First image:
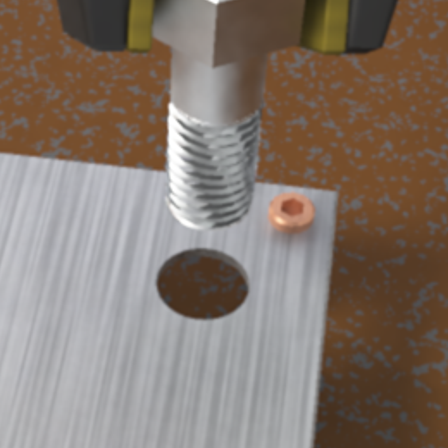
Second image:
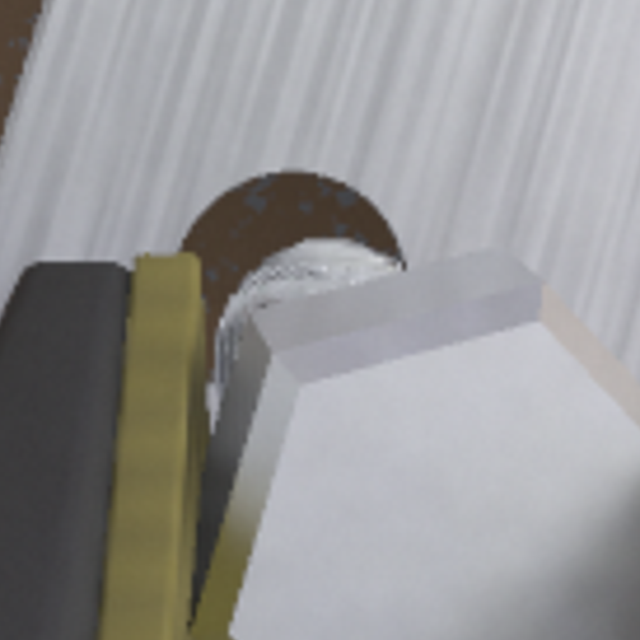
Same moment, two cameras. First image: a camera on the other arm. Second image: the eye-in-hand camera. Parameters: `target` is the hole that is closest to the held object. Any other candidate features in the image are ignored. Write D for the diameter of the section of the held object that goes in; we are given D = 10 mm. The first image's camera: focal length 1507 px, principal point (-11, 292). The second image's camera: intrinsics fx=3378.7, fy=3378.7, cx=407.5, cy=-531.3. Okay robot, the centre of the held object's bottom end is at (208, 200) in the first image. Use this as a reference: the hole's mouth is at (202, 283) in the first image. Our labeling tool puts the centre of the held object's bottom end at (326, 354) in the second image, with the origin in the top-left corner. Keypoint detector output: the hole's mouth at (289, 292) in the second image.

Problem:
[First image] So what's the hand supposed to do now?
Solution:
It's lined up and straight, so push it straight in.
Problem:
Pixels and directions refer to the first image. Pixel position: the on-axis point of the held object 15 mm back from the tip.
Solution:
(215, 105)
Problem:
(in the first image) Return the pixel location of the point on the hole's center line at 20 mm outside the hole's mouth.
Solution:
(211, 169)
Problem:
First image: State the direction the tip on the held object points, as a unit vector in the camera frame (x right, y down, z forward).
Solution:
[0.06, 0.62, 0.78]
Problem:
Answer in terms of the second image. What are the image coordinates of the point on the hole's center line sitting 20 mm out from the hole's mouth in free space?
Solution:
(342, 371)
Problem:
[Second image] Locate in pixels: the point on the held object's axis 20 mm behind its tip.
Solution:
(392, 450)
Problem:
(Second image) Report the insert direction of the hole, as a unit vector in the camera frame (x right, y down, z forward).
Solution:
[-0.14, 0.08, 0.99]
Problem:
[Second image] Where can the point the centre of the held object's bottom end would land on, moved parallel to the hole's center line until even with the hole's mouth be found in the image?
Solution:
(289, 298)
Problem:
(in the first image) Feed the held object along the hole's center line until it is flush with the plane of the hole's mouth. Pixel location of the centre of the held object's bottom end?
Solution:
(202, 281)
